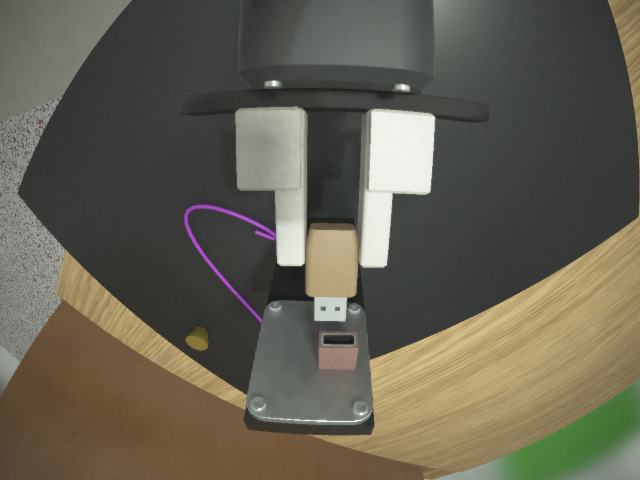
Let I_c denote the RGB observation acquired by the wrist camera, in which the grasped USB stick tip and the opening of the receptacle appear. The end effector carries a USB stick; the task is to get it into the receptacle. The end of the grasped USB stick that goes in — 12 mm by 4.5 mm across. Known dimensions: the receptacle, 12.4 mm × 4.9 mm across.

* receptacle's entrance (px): (338, 339)
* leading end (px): (329, 318)
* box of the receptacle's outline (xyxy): [323, 334, 354, 344]
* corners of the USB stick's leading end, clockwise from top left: (314, 314), (344, 315), (345, 321), (314, 321)
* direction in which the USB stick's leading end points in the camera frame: [-0.01, 0.95, 0.32]
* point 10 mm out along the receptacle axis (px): (340, 323)
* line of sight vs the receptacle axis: 38°
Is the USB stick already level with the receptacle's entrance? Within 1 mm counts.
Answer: no
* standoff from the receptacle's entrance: 9.8 mm
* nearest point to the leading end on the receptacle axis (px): (339, 324)
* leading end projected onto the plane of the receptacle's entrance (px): (329, 333)
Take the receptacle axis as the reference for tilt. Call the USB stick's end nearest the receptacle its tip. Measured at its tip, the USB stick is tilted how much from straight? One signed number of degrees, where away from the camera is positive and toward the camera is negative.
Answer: -16°
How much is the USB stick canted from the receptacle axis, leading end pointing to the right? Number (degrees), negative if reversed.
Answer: 1
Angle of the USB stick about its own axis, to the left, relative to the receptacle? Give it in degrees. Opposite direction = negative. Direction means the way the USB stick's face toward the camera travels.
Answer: 0
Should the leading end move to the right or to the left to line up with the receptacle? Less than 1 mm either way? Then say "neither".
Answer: right
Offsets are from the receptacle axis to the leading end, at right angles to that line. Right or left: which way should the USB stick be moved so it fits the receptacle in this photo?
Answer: right
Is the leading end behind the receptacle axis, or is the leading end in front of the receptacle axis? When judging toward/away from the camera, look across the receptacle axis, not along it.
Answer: behind
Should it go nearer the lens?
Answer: Yes
